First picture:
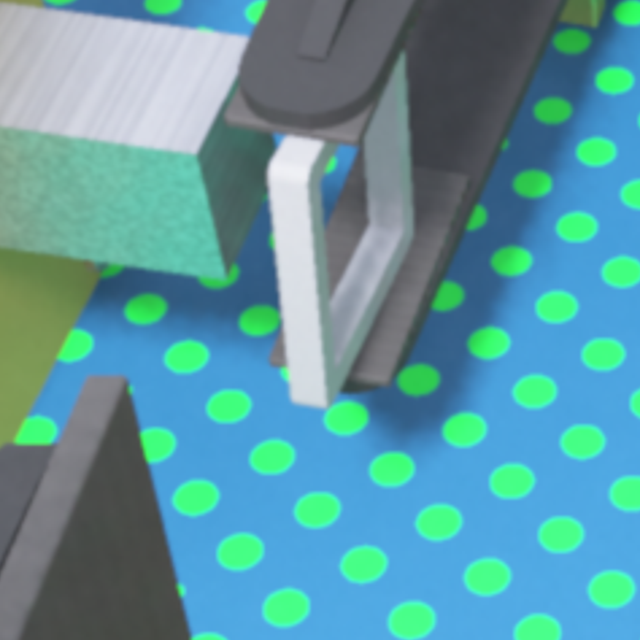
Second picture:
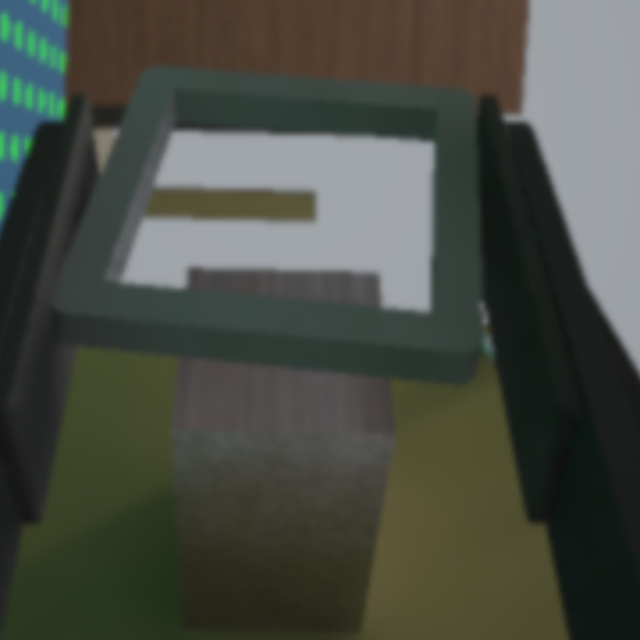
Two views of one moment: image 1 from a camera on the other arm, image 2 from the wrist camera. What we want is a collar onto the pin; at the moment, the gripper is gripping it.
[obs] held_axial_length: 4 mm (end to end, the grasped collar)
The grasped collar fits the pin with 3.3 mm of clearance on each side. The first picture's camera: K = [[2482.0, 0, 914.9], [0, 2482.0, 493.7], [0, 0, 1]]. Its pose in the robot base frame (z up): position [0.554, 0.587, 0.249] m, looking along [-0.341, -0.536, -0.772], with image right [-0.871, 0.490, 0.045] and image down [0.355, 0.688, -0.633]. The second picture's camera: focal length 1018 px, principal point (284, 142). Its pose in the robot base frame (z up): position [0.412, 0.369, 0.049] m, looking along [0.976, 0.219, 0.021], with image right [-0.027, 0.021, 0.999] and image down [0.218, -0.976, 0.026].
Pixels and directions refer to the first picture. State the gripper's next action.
Twist the collar 7 degrees counterclockwise, as seen from its back end. Move the collar 3.3 mm up in the image and 3.1 mm away from the camera. Then guide it straight on.
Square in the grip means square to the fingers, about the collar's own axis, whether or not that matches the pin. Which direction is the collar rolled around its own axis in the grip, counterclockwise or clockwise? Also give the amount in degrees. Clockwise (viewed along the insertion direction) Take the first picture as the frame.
Clockwise, 7 degrees
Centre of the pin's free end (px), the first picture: (240, 159)
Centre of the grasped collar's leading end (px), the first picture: (328, 202)
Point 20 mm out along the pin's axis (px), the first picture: (410, 184)
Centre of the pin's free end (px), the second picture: (283, 344)
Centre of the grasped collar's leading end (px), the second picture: (287, 220)
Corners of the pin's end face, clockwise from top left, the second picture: (187, 267), (379, 271), (395, 434), (171, 430)
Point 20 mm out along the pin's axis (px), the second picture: (291, 186)
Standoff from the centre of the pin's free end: 11.8 mm
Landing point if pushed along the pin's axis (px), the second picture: (282, 308)
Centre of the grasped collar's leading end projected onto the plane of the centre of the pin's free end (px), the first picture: (227, 187)
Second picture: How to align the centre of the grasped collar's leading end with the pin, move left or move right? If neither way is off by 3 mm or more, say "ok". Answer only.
ok
